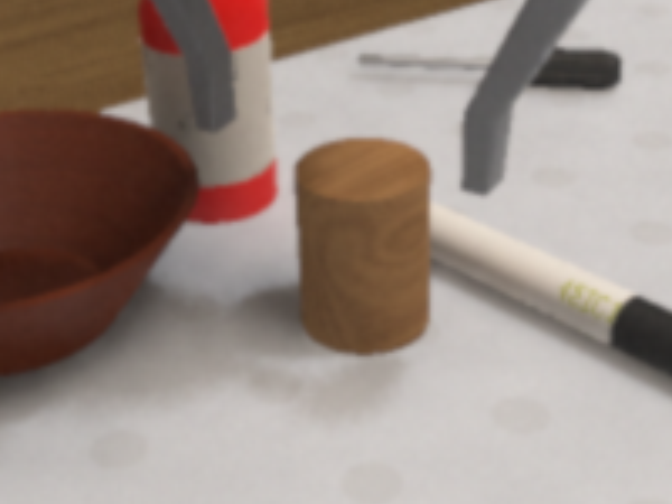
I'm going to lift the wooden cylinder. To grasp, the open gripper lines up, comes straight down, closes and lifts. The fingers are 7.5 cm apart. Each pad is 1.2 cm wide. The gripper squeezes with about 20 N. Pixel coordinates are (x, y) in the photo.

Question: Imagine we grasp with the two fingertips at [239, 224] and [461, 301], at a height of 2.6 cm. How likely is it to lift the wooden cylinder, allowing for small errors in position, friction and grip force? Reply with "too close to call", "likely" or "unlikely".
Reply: too close to call
